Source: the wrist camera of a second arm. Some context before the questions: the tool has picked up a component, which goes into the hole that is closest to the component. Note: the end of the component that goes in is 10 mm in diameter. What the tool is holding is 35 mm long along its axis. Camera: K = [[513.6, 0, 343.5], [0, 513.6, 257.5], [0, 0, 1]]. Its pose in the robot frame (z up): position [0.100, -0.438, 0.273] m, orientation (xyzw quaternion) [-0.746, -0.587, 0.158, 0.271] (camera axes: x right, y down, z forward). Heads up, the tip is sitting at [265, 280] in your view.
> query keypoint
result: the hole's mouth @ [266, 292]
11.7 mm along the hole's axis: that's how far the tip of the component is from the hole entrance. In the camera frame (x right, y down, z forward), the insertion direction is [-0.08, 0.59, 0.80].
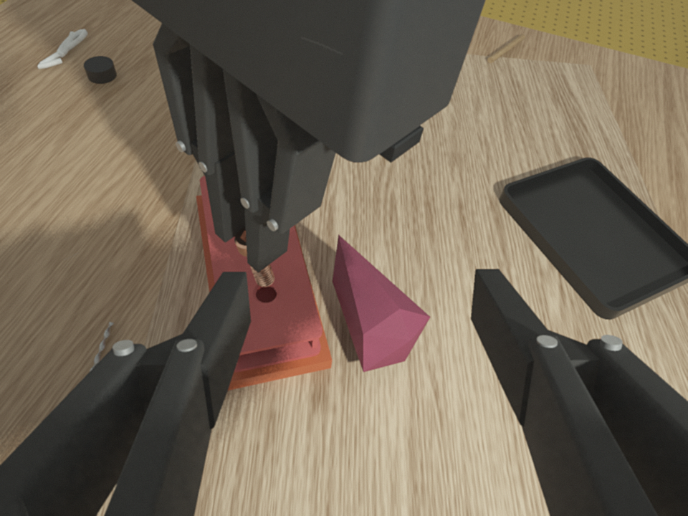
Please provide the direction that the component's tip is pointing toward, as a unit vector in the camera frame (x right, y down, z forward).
[0.11, 0.65, 0.75]

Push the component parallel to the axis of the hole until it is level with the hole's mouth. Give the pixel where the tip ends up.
[266, 292]

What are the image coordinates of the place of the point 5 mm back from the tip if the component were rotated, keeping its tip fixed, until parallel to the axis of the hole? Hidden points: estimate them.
[265, 274]

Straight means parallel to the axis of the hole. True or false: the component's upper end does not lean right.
true

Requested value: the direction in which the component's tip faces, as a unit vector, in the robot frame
[0.12, 0.16, -0.98]

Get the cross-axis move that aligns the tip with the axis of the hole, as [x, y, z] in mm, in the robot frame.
[0.2, -0.2, 0.0]

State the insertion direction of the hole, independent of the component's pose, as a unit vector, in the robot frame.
[0.00, 0.00, -1.00]
